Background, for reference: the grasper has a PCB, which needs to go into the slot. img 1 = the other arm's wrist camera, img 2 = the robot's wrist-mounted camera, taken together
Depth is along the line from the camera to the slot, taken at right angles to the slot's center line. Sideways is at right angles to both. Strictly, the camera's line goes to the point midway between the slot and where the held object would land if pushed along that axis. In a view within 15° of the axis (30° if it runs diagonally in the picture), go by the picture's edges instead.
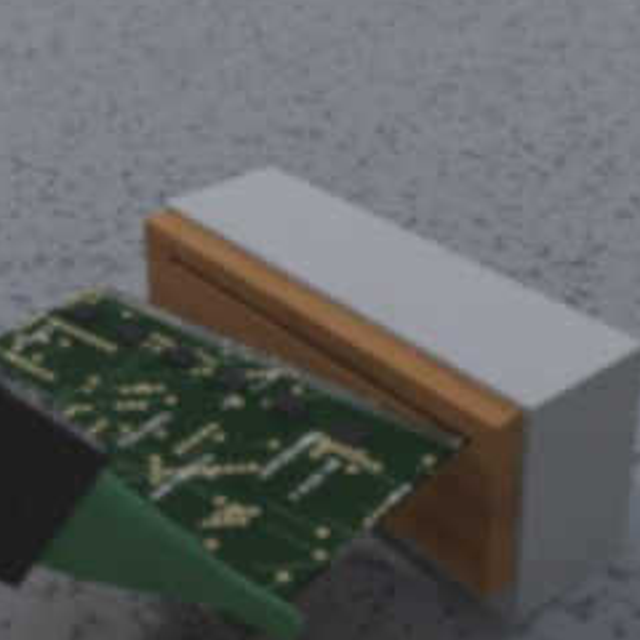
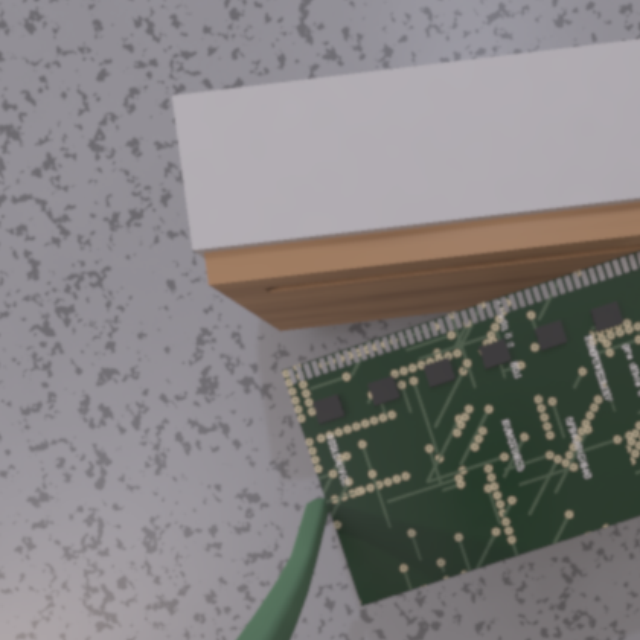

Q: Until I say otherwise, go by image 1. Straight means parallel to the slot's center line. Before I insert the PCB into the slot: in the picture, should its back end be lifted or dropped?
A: Lifted
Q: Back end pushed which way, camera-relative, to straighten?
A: Away from the camera.
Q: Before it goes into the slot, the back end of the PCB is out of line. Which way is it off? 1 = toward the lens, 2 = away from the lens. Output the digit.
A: 1
